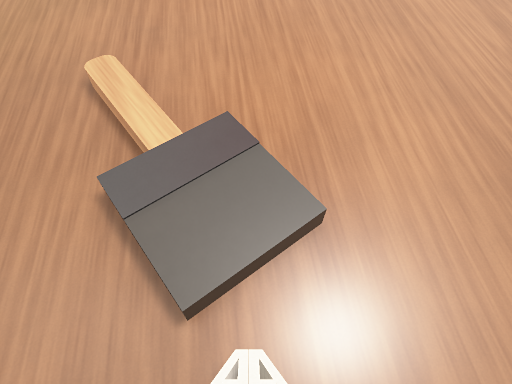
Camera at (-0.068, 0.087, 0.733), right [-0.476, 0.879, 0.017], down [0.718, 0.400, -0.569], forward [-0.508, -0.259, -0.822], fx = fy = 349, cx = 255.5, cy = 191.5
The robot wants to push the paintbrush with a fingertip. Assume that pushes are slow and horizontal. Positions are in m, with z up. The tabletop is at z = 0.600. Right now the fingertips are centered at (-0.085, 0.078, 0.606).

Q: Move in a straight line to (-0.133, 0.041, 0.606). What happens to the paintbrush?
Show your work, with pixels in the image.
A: The push goes from (248, 361) to (228, 209).
In the image, it goes mostly up.
The center of mass is at (182, 167).
The push's line passes right of the center of mass.
Pushing up, right of the center of mass, turns it counterclockwise.
Answer: It slides, and turns counterclockwise by about 5° (seen from above).

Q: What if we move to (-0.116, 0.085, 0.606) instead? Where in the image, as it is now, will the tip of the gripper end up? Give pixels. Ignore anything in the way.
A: (304, 291)
